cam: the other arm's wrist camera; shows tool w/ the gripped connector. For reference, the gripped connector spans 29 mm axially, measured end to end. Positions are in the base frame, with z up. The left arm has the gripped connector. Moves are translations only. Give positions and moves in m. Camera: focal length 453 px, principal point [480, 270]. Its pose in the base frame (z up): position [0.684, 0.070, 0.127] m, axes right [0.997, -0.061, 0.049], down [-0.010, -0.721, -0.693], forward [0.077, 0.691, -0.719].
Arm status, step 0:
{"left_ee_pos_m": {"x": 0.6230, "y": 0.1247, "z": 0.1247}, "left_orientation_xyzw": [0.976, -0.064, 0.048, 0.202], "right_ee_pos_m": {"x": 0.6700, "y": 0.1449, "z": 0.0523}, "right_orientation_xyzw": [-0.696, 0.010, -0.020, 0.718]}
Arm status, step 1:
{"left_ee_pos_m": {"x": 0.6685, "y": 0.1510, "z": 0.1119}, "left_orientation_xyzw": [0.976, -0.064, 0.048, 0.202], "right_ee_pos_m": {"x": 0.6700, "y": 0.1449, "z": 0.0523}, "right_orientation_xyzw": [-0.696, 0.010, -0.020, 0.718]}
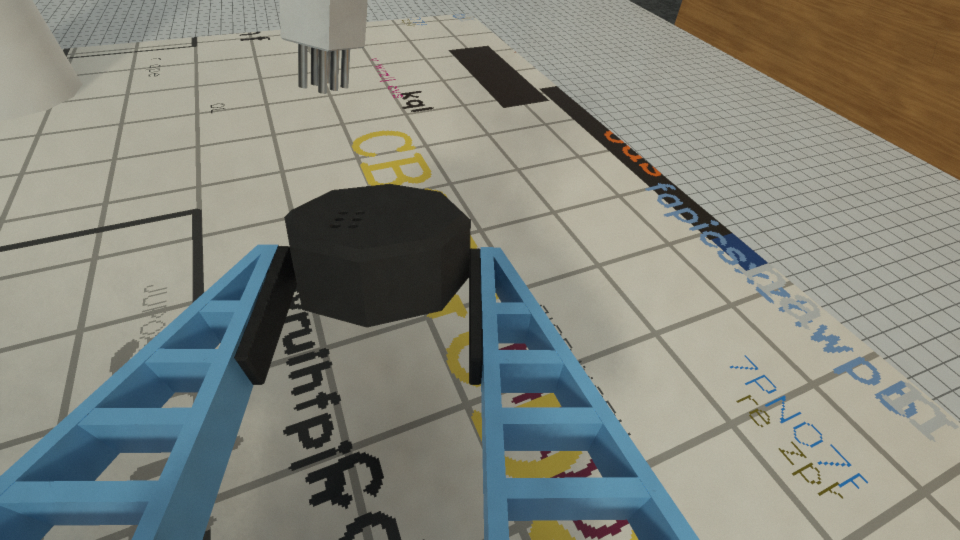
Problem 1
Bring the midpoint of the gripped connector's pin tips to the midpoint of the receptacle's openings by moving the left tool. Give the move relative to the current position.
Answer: {"x": 0.0002, "y": -0.0028, "z": -0.0263}
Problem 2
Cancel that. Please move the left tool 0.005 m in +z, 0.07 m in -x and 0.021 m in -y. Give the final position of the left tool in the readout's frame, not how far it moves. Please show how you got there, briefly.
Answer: Now at {"x": 0.6685, "y": 0.1510, "z": 0.1119}
Move by {"x": -0.0700, "y": -0.0210, "z": 0.0050}
x: 0.6685 - 0.0700 = 0.5985
y: 0.1510 - 0.0210 = 0.1300
z: 0.1119 + 0.0050 = 0.1169
Final answer: {"x": 0.5985, "y": 0.1300, "z": 0.1169}
